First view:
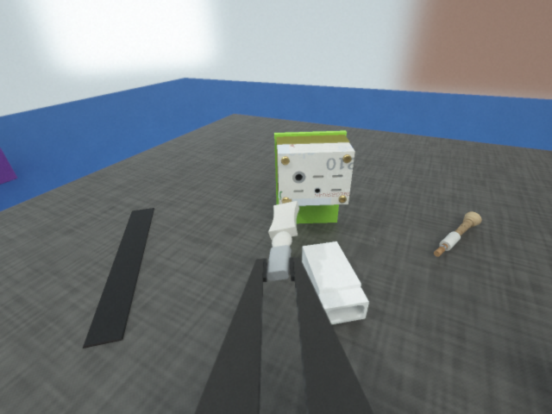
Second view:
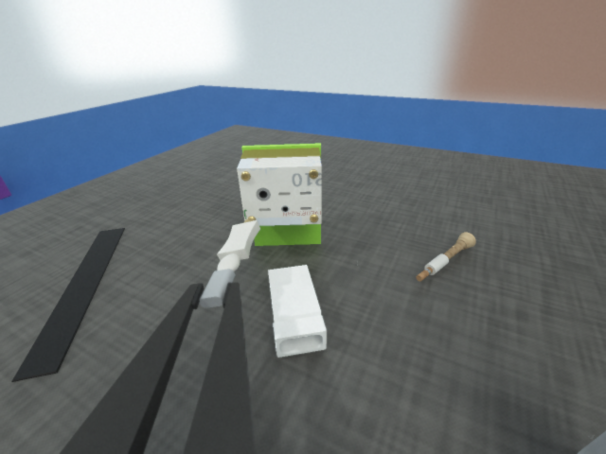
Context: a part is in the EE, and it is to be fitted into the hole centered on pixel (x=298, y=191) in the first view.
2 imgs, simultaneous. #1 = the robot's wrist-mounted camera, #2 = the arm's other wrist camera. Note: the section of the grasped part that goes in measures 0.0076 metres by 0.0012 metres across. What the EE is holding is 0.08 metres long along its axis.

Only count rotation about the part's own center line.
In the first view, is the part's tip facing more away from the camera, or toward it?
Away
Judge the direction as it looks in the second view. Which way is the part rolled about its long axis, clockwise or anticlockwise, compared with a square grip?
Anticlockwise
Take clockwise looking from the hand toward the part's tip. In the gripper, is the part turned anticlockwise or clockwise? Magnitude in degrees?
Anticlockwise, 15°
